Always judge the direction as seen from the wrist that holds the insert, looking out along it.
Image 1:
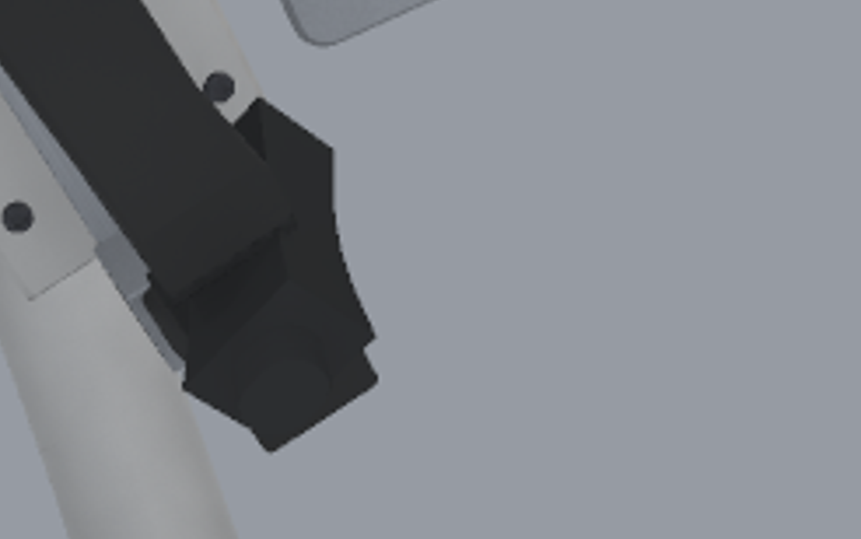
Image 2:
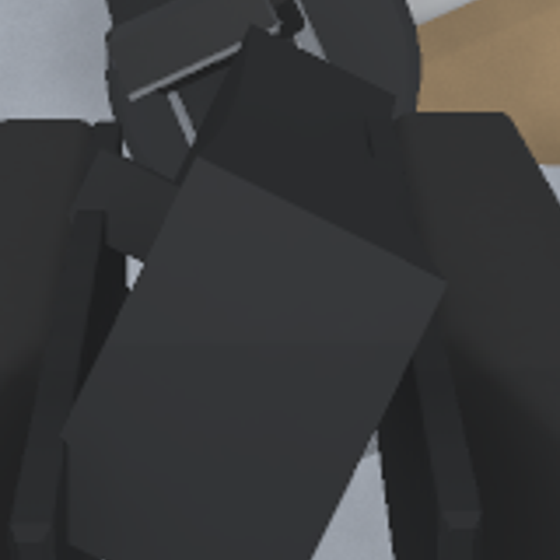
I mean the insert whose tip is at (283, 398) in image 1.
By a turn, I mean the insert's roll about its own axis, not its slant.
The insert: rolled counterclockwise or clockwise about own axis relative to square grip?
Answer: Clockwise
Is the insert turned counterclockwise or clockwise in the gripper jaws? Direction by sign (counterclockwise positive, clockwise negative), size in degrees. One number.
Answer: -27
